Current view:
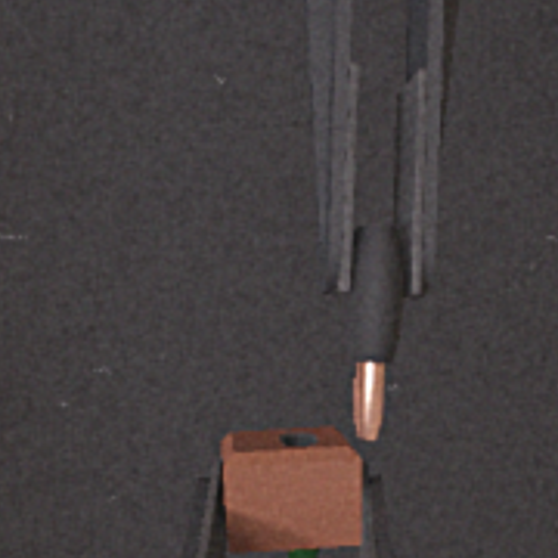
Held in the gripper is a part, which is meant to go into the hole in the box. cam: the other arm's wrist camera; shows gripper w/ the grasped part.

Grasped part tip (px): (366, 437)
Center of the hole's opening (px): (298, 439)
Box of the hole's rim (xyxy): [281, 432, 315, 445]
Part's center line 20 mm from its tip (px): (372, 314)
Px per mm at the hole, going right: 6.0
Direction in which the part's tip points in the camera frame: [-0.04, 0.98, 0.18]
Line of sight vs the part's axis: 84°

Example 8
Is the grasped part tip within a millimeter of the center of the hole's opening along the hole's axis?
Yes
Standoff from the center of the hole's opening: 0.5 mm
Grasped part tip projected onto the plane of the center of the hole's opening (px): (366, 440)
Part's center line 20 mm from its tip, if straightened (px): (363, 315)

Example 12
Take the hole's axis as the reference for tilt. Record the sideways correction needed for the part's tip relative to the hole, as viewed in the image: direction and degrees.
Right, 4°

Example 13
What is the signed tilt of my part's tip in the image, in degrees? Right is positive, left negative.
-4°

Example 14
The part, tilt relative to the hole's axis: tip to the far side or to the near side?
Near side

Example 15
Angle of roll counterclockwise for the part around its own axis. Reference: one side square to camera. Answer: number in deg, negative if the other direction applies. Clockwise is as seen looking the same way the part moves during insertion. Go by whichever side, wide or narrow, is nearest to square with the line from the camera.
9

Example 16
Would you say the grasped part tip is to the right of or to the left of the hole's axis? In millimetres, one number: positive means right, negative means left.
11.3

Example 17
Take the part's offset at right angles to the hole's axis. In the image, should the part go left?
Yes

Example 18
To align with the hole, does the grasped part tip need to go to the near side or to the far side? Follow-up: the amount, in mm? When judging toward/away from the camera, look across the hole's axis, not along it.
Hard to tell from this view: probably between 5.0 mm to the near side and 6.0 mm to the far side. I'd look again from closer, or from another side.
